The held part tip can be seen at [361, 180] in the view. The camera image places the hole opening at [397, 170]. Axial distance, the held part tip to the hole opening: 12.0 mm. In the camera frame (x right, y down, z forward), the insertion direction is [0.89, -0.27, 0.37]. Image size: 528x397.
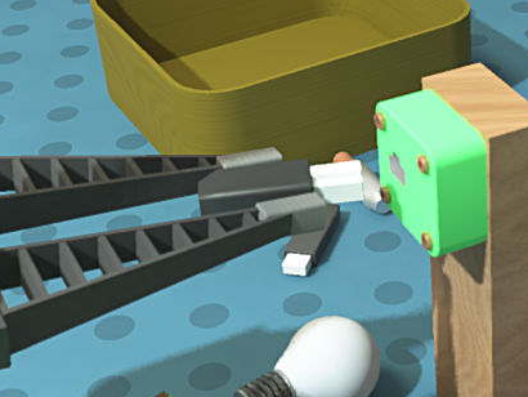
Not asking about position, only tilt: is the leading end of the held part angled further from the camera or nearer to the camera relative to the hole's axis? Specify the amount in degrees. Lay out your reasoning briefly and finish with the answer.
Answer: If it were straight, the held part would be seen about 72° from end-on
It's seen about 88° from end-on
Its back end leans 88 - 72 = 16° further from the camera, so its leading end points nearer to the camera
Final answer: nearer, 16°

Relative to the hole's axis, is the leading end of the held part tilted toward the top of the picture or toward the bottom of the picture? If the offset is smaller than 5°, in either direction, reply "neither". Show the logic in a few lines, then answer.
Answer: Leading end at [361, 180]
30 mm back along its center line: [263, 191]
If it were straight, that would be at [269, 207]
The difference has a component of 17.1 px toward the top of the picture
At about 3.33 px/mm, that's 17.1 / 3.33 = 5.1 mm
Its back end leans asin(5.1 / 30) = 10° that way, so its leading end points toward the bottom of the picture
Final answer: down
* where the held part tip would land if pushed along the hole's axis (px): [396, 170]
